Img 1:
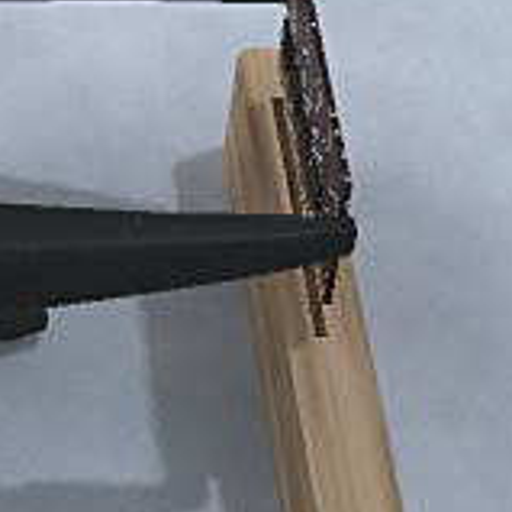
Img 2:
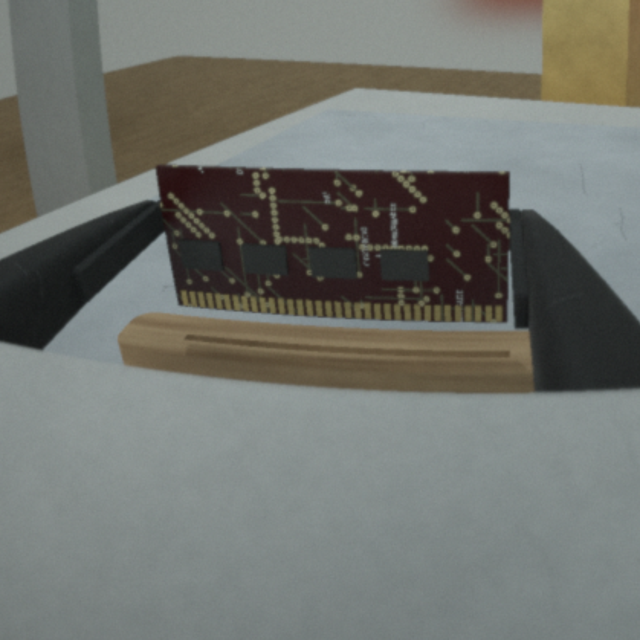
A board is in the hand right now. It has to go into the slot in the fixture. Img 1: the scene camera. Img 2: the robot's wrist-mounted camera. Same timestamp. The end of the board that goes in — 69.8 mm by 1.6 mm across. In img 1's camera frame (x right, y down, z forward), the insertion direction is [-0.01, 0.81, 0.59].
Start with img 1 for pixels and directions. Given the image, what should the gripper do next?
It's lined up and straight, so guide it straight in.
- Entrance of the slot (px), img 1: [298, 211]
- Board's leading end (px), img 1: [303, 181]
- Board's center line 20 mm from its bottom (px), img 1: [315, 107]
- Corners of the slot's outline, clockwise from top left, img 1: [271, 98], [282, 99], [327, 334], [315, 334]
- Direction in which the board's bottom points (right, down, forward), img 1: [-0.01, 0.80, 0.60]
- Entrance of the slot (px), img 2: [339, 349]
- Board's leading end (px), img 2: [334, 316]
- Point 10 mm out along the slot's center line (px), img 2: [334, 308]
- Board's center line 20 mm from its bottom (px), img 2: [326, 227]
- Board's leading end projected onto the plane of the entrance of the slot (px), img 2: [338, 349]
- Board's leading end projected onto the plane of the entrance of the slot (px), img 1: [298, 211]
